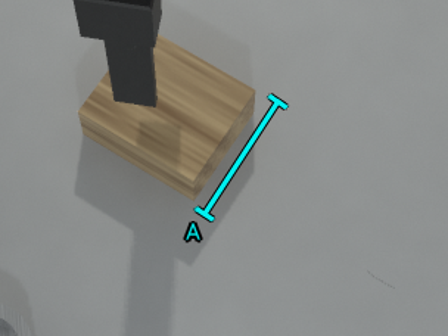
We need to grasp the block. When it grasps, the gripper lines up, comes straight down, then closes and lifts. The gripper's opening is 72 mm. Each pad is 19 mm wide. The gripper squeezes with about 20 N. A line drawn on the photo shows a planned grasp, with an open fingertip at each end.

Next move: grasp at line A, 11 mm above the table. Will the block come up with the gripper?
No
